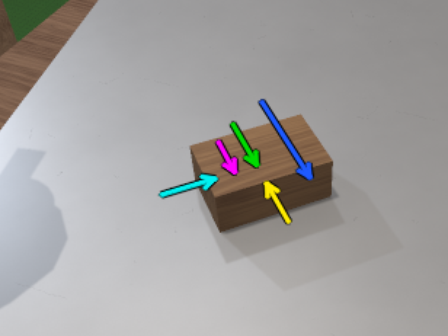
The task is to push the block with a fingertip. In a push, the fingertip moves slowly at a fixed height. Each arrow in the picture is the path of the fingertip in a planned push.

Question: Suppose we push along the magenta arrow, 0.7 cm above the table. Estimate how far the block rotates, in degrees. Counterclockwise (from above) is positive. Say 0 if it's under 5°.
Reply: 24
